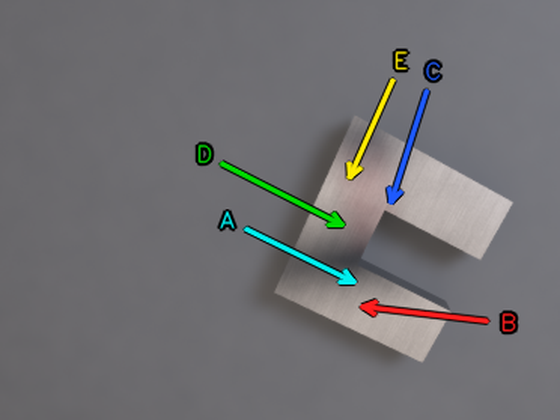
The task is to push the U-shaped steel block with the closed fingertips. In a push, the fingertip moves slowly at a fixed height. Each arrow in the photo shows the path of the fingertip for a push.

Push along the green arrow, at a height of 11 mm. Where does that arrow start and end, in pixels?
From (222, 163) to (342, 224)

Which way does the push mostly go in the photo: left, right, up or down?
right

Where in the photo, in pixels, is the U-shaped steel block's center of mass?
(383, 241)

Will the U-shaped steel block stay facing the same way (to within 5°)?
Yes
